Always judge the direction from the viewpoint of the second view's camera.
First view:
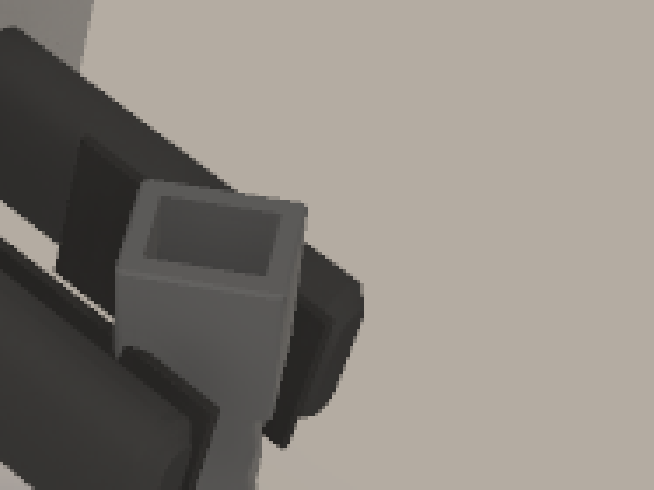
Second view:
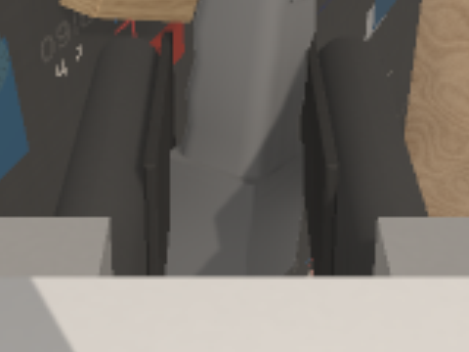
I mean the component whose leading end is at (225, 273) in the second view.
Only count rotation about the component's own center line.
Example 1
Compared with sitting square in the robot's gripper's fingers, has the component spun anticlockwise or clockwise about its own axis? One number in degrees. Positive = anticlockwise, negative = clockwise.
-29
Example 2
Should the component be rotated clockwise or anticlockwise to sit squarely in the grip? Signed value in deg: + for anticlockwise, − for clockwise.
29
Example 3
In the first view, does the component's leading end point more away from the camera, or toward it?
toward
